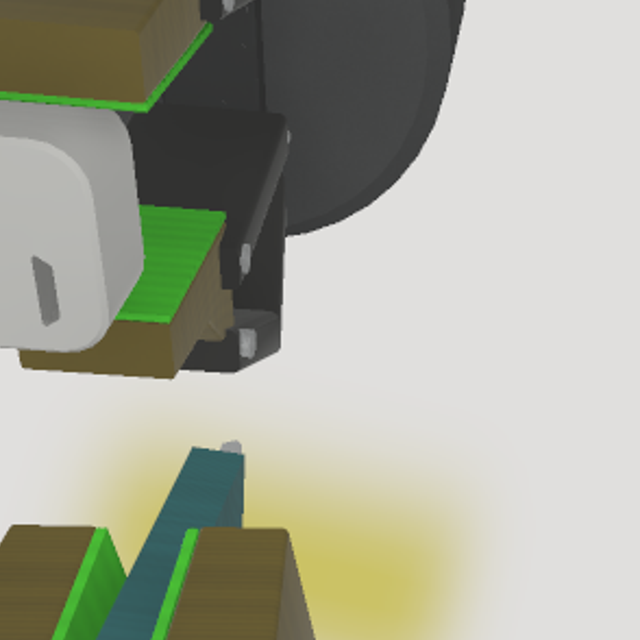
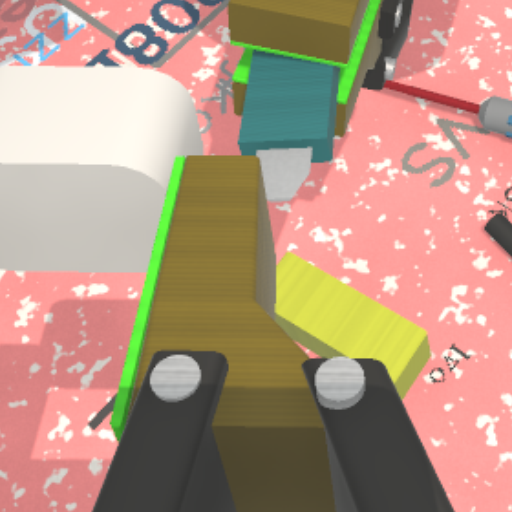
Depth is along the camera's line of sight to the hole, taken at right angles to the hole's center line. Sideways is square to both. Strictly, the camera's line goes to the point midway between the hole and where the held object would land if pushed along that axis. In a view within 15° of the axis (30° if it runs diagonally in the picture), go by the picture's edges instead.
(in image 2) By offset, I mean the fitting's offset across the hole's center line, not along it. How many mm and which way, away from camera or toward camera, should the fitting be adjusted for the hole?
18.3 mm toward the camera.
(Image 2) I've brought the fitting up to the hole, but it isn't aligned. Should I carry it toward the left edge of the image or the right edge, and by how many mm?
The left edge, 20.6 mm
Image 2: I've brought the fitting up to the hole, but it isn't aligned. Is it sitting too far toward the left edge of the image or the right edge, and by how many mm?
The right edge, 20.6 mm
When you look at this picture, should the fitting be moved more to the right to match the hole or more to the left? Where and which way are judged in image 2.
left
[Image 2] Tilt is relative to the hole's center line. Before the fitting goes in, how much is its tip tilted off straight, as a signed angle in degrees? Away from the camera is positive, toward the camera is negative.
+1.6°
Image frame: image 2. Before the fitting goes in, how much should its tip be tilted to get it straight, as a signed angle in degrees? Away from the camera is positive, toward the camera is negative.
-1.6°
